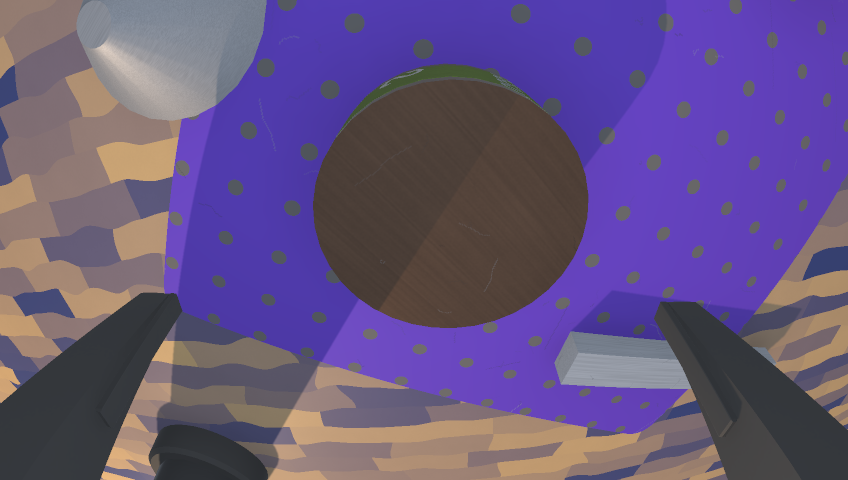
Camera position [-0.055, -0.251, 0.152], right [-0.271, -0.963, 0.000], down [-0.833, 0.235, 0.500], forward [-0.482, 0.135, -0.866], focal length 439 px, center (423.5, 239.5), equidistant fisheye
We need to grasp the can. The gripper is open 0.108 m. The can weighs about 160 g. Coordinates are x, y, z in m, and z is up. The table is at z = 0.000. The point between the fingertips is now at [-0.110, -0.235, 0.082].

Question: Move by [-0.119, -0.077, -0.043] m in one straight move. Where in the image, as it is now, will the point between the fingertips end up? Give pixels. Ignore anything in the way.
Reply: [652, 402]

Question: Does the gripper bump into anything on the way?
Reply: No.

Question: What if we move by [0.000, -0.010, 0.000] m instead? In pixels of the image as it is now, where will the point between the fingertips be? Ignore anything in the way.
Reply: [467, 301]

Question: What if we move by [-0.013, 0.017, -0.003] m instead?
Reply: [362, 359]

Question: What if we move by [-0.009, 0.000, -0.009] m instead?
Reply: [429, 317]

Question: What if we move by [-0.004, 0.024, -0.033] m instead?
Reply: [341, 266]

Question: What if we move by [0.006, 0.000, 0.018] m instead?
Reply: [406, 351]

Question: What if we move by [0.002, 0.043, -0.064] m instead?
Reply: [300, 213]

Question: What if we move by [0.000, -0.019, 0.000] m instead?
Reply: [508, 293]
